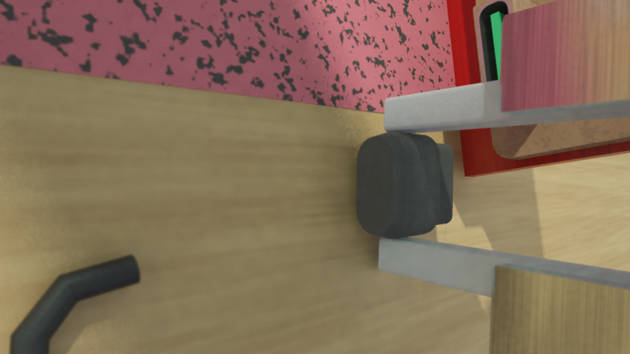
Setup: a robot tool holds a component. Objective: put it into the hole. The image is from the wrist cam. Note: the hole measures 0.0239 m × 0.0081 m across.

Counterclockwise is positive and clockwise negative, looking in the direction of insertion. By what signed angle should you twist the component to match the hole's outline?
+9°
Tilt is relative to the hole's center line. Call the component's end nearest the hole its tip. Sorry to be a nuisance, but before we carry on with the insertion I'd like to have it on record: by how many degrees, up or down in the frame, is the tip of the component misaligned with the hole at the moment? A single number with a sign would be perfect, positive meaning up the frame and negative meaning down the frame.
+2°
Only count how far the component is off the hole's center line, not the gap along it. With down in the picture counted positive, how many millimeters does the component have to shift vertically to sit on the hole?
-40.7 mm
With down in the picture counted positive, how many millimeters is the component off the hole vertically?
40.7 mm
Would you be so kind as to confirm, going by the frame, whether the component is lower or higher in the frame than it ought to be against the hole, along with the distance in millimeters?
Lower, 40.7 mm
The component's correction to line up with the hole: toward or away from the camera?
Toward
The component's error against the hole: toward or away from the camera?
Away
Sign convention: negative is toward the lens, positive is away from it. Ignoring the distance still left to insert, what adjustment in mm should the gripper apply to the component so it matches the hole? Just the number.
-2.4
